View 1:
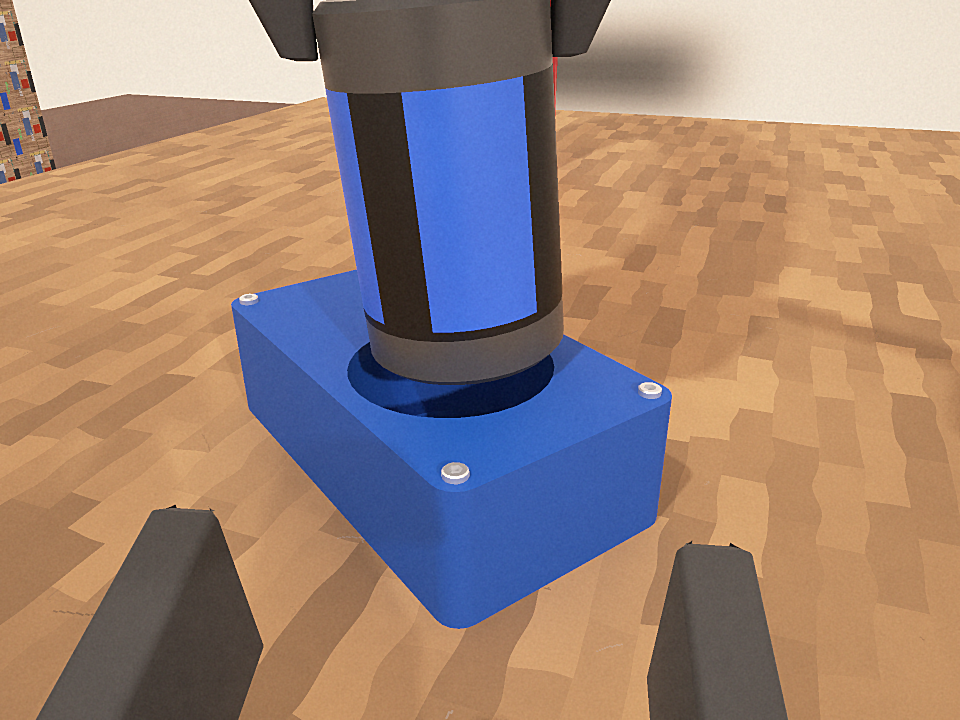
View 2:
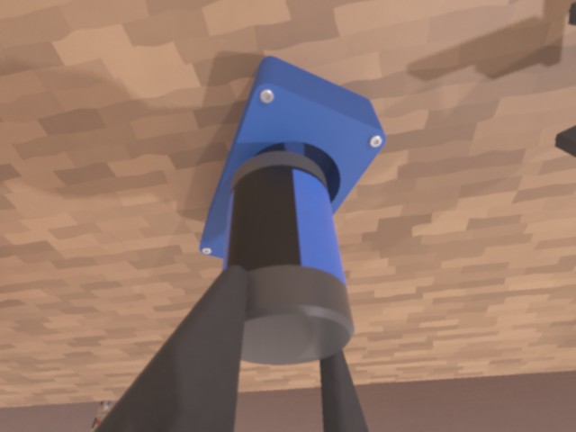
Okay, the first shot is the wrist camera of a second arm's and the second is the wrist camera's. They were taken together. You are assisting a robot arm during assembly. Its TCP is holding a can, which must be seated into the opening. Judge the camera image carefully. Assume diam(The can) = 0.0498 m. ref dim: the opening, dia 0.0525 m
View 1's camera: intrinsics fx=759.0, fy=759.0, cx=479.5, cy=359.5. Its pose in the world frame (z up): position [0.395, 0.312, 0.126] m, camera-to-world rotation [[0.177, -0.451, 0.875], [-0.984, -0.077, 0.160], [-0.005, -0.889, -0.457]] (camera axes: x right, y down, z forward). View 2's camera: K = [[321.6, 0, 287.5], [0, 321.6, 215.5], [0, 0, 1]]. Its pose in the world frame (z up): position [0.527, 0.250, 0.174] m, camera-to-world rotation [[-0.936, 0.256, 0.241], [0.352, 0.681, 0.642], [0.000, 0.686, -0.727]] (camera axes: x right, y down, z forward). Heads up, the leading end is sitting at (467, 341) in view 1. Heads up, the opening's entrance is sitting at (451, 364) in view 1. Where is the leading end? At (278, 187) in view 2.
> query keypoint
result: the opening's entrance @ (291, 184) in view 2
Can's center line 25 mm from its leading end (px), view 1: (457, 249)
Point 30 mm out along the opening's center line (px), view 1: (448, 251)
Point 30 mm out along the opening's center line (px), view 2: (292, 223)
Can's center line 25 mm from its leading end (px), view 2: (280, 223)
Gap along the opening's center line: 3.8 mm
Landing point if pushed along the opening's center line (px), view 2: (279, 183)
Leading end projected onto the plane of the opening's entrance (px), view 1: (467, 354)
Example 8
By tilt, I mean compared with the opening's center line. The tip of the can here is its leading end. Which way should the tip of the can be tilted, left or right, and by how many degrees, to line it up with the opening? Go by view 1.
Left, 5 degrees
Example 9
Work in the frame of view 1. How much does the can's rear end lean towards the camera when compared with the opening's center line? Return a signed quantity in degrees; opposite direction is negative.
0
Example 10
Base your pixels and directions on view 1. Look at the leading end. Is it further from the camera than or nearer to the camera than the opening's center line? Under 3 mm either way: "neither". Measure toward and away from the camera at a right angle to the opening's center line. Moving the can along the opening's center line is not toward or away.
Further
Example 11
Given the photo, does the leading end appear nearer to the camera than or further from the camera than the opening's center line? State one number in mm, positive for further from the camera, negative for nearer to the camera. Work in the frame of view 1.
+5.3
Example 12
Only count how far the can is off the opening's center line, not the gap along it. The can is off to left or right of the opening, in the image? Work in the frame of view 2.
Left
